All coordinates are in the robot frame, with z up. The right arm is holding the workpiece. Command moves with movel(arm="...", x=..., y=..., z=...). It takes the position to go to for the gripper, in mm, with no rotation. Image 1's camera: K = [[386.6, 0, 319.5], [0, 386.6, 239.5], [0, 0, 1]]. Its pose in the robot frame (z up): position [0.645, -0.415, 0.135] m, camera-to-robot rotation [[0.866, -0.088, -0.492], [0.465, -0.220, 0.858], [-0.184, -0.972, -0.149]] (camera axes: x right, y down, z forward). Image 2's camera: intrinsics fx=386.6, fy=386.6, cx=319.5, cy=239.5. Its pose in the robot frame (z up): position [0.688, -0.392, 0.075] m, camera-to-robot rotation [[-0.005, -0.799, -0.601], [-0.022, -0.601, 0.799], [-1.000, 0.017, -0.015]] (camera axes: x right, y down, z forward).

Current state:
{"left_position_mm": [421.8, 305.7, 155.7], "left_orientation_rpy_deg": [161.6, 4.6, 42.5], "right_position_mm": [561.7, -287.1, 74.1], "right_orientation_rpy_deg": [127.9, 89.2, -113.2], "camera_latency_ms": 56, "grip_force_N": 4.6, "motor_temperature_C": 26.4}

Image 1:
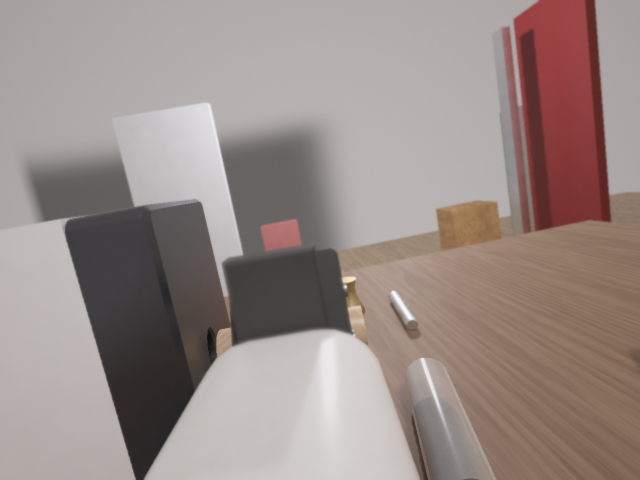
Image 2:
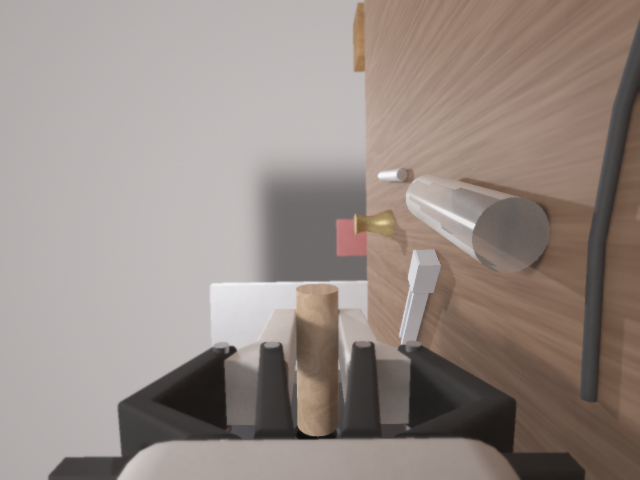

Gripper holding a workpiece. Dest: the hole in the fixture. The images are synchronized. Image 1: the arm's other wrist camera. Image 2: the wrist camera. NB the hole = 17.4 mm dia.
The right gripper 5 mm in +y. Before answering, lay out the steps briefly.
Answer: Now at [561.7, -287.1, 74.1]
Move by [0.0, 5.0, 0.0]
x: 561.7 + 0.0 = 561.7
y: -287.1 + 5.0 = -282.1
z: 74.1 + 0.0 = 74.1
So: movel(arm="right", x=561.7, y=-282.1, z=74.1)
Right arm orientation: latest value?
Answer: [127.9, 89.2, -113.2]
